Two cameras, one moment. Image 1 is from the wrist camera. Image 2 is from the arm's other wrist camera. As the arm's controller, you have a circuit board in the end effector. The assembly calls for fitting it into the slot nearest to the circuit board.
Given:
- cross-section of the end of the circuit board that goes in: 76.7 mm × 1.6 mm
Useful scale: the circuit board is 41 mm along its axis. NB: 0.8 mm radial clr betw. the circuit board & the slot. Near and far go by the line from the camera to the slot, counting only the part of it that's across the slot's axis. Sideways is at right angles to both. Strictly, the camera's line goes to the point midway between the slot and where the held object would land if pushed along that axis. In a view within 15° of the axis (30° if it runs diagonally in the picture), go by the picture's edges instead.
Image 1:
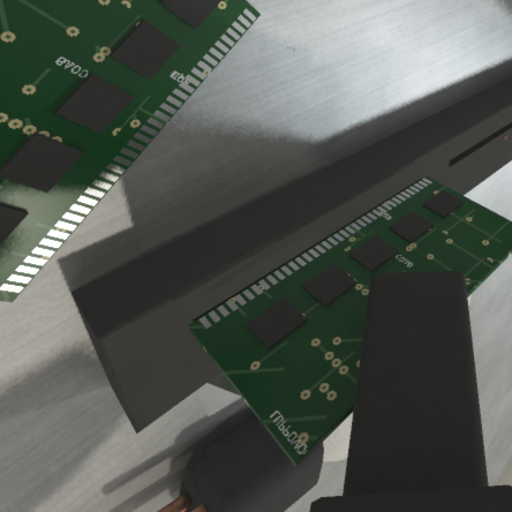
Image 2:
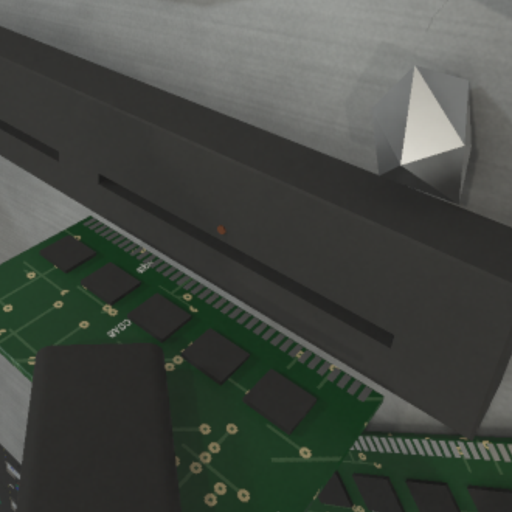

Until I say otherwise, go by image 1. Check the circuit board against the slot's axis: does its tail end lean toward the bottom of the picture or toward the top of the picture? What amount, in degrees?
up, 1°
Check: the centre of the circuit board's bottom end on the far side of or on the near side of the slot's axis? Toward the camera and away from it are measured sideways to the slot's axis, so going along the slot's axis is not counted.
near side
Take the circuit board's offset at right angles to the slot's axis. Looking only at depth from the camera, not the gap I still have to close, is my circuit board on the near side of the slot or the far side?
It's on the near side.
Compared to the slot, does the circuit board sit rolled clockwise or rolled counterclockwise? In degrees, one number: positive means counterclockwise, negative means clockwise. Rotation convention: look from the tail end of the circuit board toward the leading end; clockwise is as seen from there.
0
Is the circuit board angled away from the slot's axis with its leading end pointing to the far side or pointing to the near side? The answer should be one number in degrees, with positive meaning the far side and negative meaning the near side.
1
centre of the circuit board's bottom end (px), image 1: (332, 236)
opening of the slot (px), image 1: (330, 238)
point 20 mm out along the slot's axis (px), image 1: (375, 274)
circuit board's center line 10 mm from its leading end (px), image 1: (356, 254)
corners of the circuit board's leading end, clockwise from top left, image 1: (195, 319), (423, 178), (423, 181), (197, 324)
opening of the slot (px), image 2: (220, 246)
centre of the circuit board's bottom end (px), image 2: (212, 292)
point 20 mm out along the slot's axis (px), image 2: (159, 288)
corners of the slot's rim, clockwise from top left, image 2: (98, 173), (393, 334), (389, 348), (98, 184)
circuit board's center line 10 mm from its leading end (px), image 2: (182, 316)
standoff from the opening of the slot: 6.2 mm
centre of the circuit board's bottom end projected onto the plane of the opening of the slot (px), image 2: (229, 279)
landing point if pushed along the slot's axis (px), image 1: (319, 226)
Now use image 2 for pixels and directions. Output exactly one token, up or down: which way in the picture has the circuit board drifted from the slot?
down
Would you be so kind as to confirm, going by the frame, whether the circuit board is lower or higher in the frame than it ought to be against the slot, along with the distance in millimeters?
Lower, 6.8 mm
